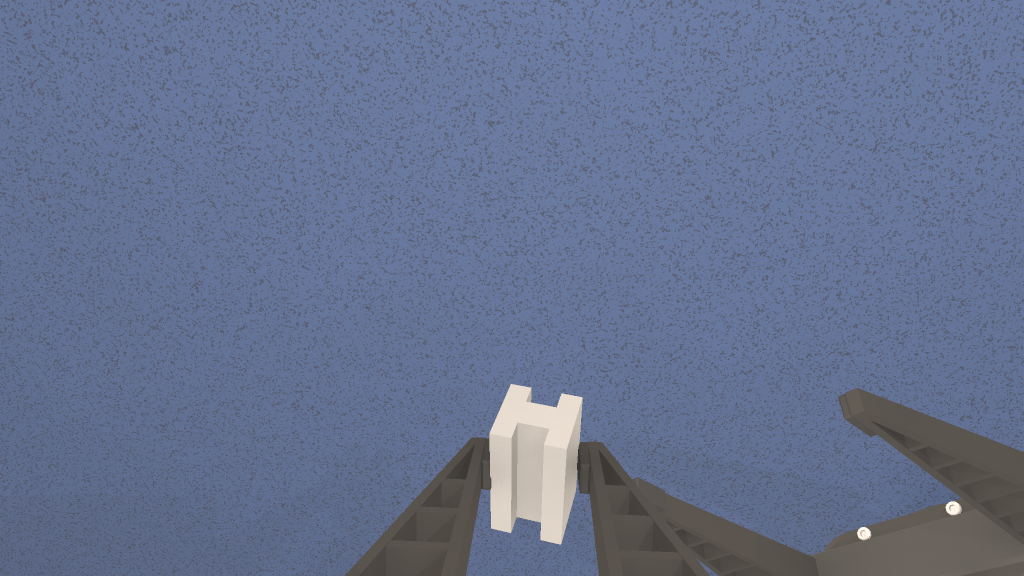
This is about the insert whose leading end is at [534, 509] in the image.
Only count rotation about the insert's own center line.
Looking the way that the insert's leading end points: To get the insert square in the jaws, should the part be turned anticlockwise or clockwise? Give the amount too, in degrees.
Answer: 13° anticlockwise
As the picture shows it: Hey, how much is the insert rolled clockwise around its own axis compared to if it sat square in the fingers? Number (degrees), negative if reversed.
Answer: +13
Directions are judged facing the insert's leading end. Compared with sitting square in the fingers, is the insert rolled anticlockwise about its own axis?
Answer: Yes
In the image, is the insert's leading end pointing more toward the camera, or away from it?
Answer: Away
